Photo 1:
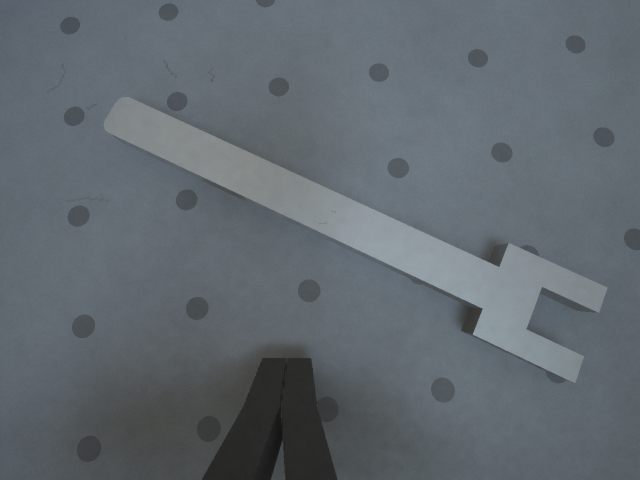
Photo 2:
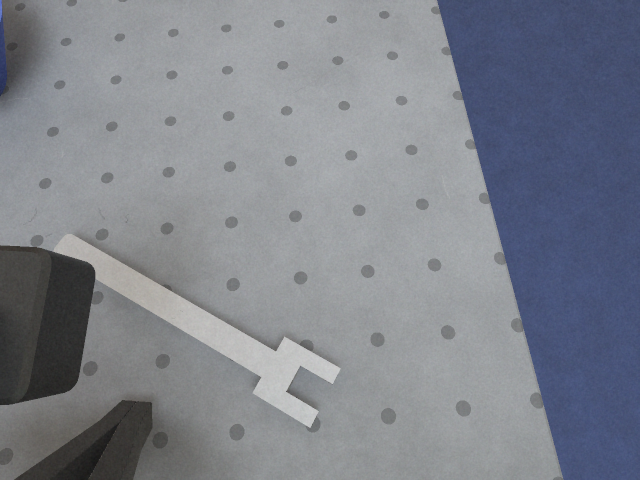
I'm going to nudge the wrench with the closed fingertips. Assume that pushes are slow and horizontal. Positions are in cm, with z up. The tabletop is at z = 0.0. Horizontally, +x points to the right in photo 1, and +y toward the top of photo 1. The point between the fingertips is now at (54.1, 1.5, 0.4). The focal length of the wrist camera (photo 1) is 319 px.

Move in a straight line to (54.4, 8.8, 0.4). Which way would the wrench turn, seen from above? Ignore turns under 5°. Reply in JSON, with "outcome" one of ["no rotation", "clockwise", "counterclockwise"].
{"outcome": "clockwise"}

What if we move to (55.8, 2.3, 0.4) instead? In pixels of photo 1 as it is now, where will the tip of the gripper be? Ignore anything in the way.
(342, 350)

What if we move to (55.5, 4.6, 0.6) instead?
(334, 276)
